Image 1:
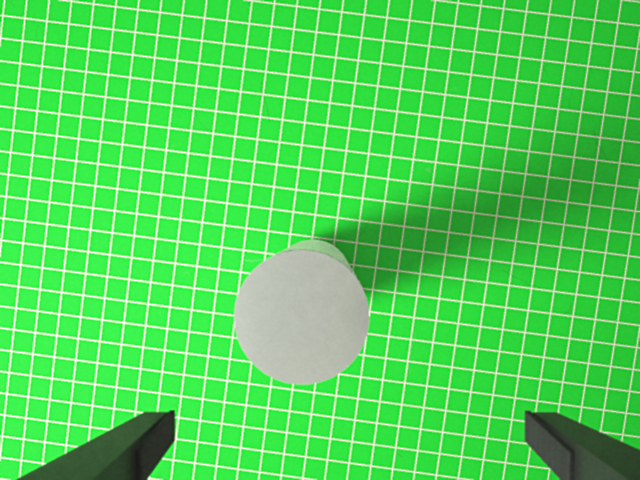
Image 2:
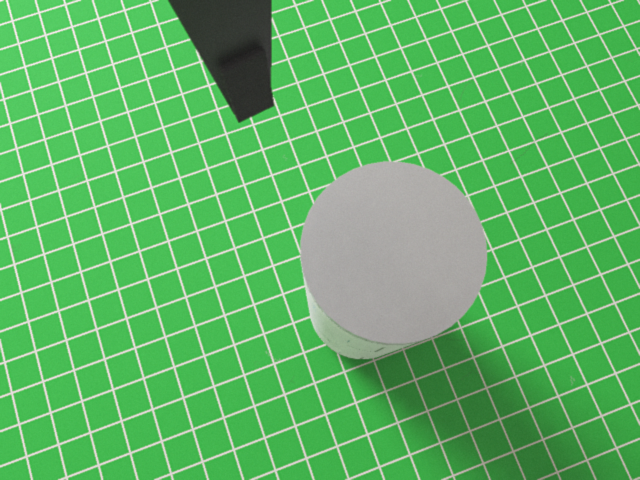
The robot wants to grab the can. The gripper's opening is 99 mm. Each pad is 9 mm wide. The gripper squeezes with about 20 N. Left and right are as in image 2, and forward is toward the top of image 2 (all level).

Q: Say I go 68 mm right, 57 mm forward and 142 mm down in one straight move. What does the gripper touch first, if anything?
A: Nothing
